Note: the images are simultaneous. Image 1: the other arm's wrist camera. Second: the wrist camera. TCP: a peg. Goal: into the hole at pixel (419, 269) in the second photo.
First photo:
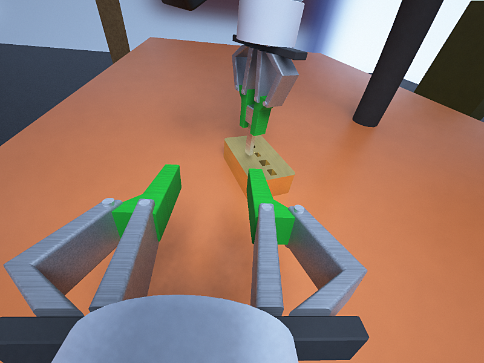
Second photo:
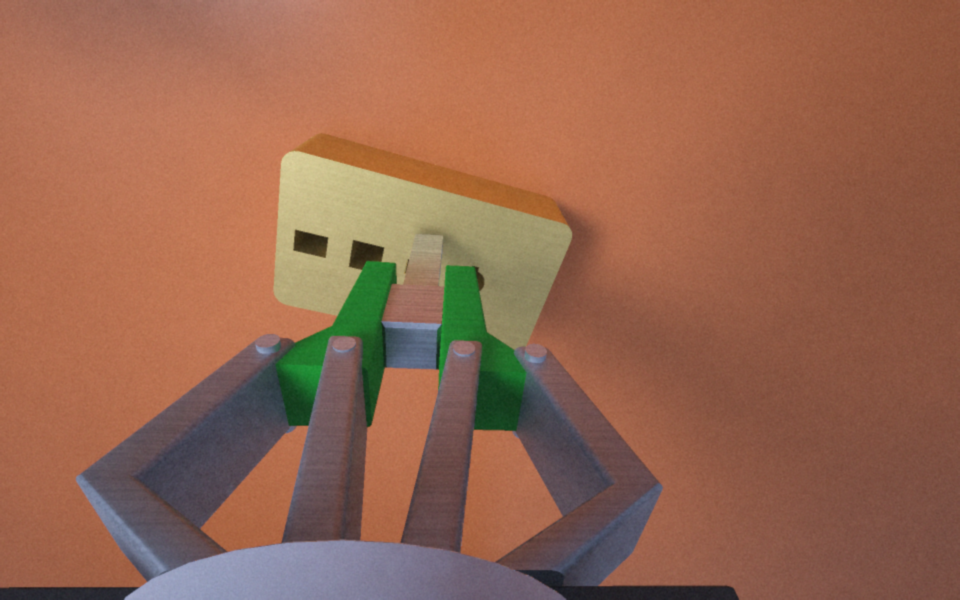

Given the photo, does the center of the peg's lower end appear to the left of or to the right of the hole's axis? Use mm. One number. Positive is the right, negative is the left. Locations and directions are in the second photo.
1.7

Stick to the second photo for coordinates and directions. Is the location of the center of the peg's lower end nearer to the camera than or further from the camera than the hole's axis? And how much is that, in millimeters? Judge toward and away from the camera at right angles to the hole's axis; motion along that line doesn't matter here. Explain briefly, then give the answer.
The second photo: tip at (429,241), hole at (419,269)
The first photo: tip at (248,153), hole at (257,154)
Let g be the gap along the axis, d the offset away from the second photo's camera, and s the offset to the right in the second photo
s ≈ 1.7 mm
In the second photo it looks -11.1 mm out along the axis: 0.47 g + 0.88 d - 0.01 s = -11.1
In the first photo it looks -1.2 mm out along the axis: 0.85 g + 0.3 d + 0.44 s = -1.2
Solving: g = 2.7 mm, d = -14.0 mm
=> nearer, 14.0 mm

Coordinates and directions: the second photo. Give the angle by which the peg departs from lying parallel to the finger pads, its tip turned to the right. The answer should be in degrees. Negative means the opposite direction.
0

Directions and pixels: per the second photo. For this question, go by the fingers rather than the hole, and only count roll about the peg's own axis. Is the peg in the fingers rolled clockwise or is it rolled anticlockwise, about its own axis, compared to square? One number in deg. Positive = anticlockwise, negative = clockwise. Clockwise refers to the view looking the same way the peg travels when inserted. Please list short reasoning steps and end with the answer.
Across its tip, its midline runs from (415,240) to (442,242)
Square in the fingers, that would run from (415,240) to (442,242)
So it's rolled about 0°
=> 0

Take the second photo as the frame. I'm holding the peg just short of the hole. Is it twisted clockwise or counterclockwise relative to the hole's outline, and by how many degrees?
Counterclockwise, 12 degrees.

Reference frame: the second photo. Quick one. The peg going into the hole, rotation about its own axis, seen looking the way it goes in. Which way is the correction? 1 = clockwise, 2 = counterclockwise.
1
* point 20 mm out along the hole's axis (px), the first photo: (259,141)
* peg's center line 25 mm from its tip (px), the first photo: (250,137)
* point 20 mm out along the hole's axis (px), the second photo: (414,295)
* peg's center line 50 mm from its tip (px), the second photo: (416,315)
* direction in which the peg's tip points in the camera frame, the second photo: [-0.03, -0.51, 0.86]
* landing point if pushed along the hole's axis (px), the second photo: (429,238)
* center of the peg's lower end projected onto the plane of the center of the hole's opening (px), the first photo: (248,155)
